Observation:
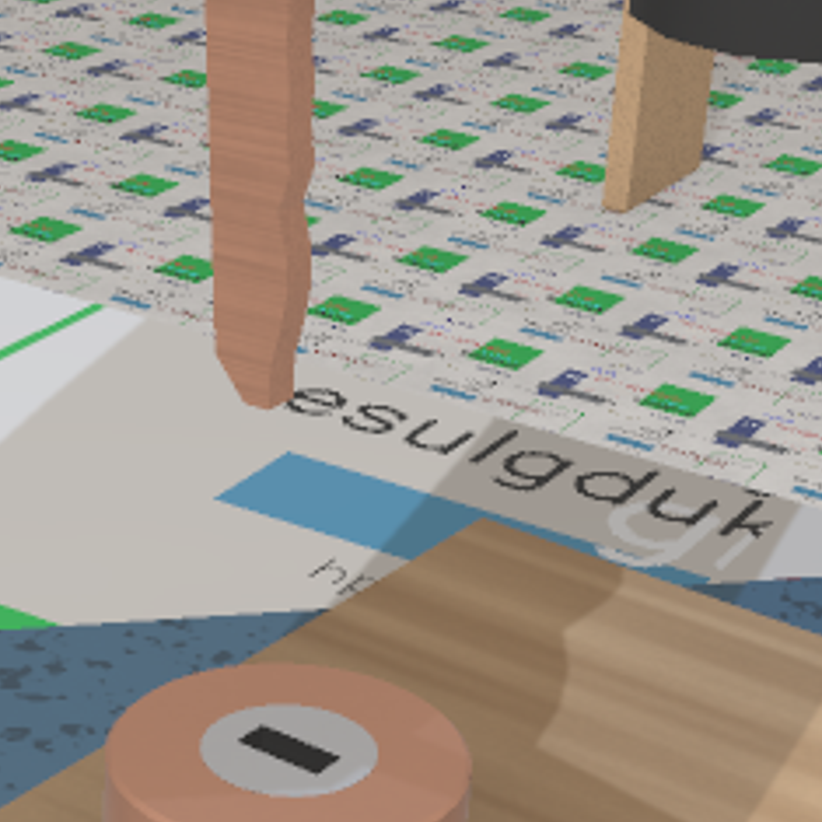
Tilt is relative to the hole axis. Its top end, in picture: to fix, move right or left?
right
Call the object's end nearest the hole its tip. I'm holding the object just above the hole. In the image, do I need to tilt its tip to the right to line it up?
No
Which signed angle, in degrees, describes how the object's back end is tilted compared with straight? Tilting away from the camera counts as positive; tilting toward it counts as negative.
+2°
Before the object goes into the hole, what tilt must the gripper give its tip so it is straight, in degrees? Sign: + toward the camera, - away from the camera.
-2°
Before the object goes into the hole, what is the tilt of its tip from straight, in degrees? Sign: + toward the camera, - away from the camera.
+2°
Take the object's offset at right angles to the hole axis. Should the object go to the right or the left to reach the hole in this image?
The right
